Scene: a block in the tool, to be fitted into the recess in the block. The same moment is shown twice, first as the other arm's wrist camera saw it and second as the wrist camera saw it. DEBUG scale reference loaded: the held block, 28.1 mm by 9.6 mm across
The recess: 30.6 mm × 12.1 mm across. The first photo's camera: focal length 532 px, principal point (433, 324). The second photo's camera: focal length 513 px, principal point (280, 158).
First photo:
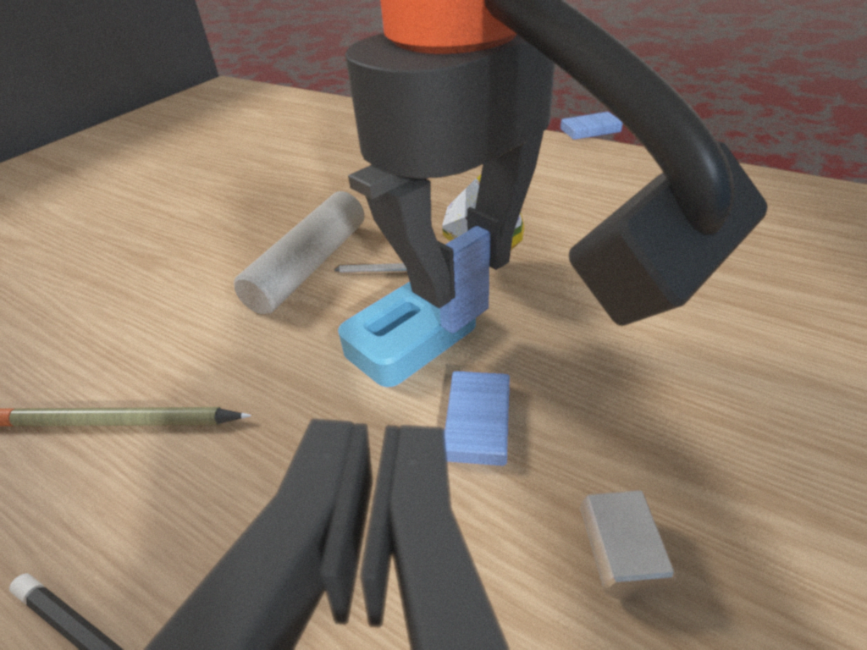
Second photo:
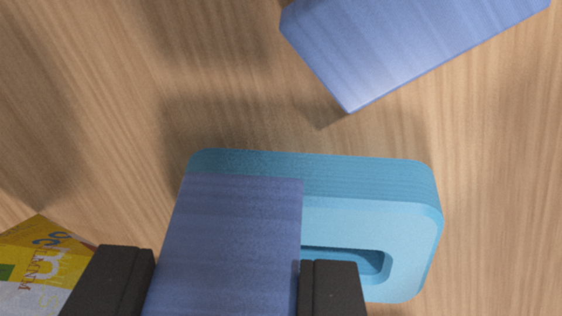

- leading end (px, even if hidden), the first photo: (465, 317)
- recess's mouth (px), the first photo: (394, 315)
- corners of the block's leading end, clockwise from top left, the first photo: (441, 326), (477, 302), (488, 308), (452, 333)
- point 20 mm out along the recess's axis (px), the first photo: (389, 286)
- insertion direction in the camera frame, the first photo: [0.06, 0.74, 0.67]
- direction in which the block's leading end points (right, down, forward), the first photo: [0.06, 0.74, 0.67]
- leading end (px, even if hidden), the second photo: (244, 187)
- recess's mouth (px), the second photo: (328, 265)
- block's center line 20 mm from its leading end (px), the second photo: (232, 254)
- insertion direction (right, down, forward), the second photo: [0.07, -0.66, 0.75]
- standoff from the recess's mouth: 2.5 mm
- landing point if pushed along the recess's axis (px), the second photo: (245, 180)
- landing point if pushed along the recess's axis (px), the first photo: (465, 320)
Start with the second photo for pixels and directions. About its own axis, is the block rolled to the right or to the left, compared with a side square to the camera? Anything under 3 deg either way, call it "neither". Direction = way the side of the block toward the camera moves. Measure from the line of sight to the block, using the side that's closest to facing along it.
left
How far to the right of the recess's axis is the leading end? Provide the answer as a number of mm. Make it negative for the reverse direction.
-23.1
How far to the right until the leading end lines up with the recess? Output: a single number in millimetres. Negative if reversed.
23.1
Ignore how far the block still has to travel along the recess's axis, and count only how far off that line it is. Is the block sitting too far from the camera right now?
No
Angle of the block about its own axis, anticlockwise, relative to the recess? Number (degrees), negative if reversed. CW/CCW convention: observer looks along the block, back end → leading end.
0.0
